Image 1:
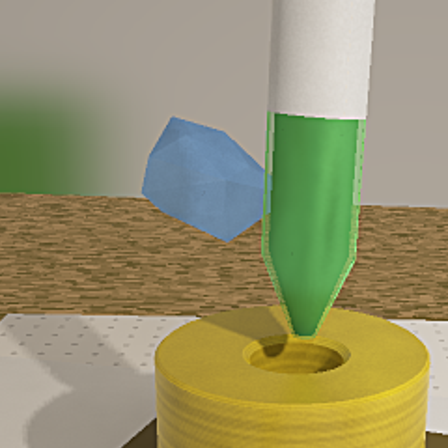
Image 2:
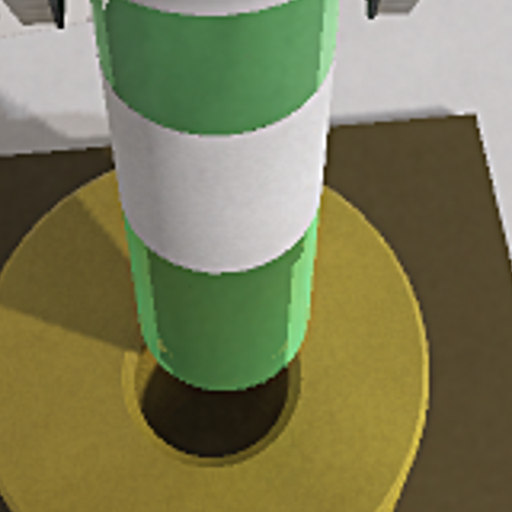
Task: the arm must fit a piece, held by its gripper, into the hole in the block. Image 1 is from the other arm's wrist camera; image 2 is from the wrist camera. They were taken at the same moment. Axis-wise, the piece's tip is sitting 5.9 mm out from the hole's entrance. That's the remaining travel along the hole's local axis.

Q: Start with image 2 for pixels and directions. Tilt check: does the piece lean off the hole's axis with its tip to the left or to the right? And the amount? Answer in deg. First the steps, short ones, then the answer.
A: Tip at (225, 367)
50 mm back along its center line: (221, 221)
If it were straight, that would be at (217, 245)
The difference has a component of 5.7 px to the right
At about 7.44 px/mm, that's 5.7 / 7.44 = 0.8 mm
Its top leans asin(0.8 / 50) = 1° that way, so its tip points to the left
=> 1 degree left
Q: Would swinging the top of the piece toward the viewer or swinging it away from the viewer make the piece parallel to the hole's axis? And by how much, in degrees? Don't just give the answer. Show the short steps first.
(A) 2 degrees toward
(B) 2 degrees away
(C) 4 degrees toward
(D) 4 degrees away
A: If it were straight, the piece would be seen about 18° from end-on
It's seen about 22° from end-on
Its top leans 22 - 18 = 4° away from the viewer, so its tip points toward the viewer
=> C
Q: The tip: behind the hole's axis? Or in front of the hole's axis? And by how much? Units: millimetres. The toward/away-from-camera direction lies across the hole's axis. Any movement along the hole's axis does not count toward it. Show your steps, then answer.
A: Image 2: tip at (225, 367), hole at (211, 373)
Image 1: tip at (303, 336), hole at (296, 352)
Let g be the gap along the axis, d the offset away from image 2's camera, and s the offset to the right in image 2
s ≈ 2.4 mm
In image 2 it looks 0.7 mm out along the axis: 0.3 g + 0.95 d - 0.02 s = 0.7
In image 1 it looks 4.8 mm out along the axis: 0.93 g + 0.35 d - 0.12 s = 4.8
Solving: g = 5.9 mm, d = -1.1 mm
=> 1.1 mm in front
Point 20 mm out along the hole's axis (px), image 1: (297, 286)
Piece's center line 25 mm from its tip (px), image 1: (309, 249)
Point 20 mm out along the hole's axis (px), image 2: (207, 332)
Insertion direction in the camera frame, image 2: [0.02, 0.59, 0.80]
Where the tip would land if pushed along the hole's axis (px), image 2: (226, 378)
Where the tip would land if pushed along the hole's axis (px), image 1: (303, 355)
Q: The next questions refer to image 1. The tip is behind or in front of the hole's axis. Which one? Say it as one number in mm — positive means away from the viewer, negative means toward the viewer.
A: -1.8
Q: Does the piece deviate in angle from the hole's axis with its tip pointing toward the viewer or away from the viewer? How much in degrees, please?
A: 3 degrees toward
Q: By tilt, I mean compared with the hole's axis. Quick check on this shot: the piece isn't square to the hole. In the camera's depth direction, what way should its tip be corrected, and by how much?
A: Away from the camera, 3°
